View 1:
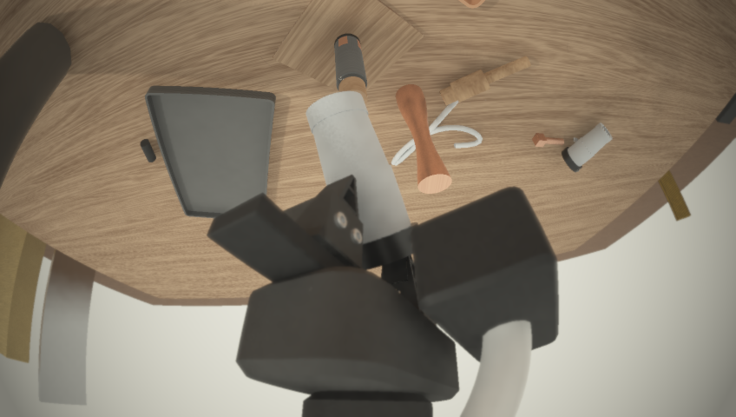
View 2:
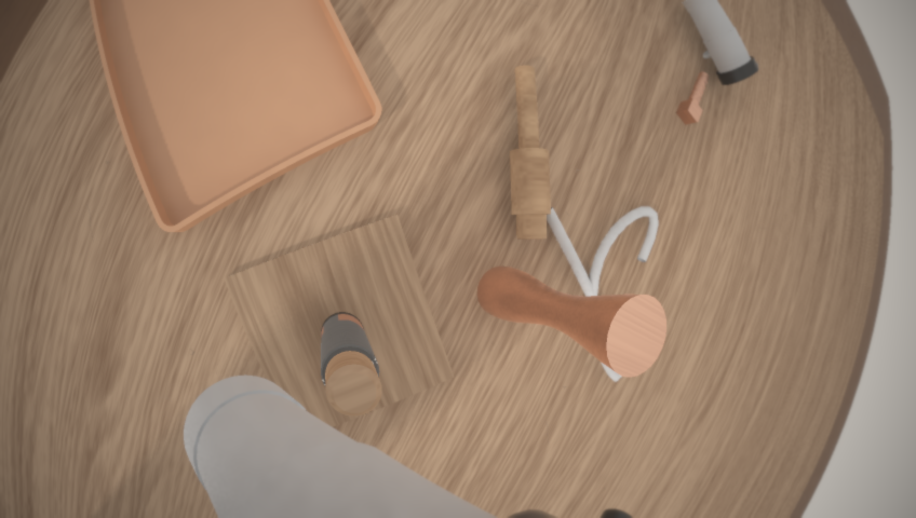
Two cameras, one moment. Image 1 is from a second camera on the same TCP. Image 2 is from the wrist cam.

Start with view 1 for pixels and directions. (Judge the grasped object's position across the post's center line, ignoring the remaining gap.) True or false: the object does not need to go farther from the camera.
False
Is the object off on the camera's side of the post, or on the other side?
the camera's side
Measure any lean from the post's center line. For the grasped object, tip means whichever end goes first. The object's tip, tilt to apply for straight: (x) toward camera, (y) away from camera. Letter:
y
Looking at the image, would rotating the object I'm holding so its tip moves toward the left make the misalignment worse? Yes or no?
Yes
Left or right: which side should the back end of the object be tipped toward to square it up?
Left
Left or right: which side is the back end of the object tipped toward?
Right
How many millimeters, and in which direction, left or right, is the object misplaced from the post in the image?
10.3 mm, left
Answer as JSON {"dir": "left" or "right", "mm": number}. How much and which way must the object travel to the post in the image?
{"dir": "right", "mm": 10.3}
